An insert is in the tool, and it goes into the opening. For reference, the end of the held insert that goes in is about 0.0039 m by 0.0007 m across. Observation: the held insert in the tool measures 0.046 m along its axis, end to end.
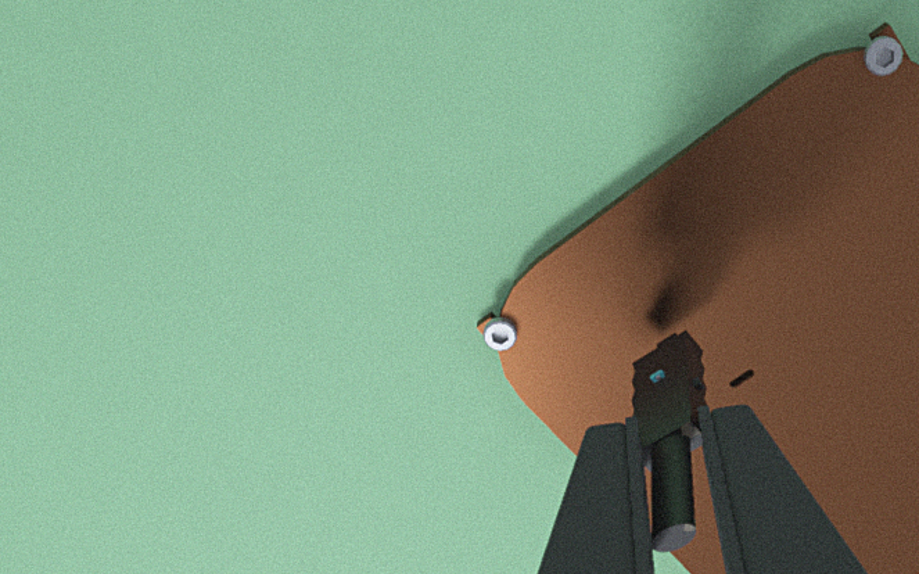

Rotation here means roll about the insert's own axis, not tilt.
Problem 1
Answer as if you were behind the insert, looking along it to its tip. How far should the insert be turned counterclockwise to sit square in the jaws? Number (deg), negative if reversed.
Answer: -28.9
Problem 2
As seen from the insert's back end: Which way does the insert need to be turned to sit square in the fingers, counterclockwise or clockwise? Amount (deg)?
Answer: Clockwise, 28.9°
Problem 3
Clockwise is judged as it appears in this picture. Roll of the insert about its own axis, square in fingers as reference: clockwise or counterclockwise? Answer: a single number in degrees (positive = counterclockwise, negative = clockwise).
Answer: +28.9
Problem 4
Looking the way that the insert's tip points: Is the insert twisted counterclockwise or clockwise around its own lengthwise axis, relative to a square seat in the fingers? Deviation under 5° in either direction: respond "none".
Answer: Counterclockwise
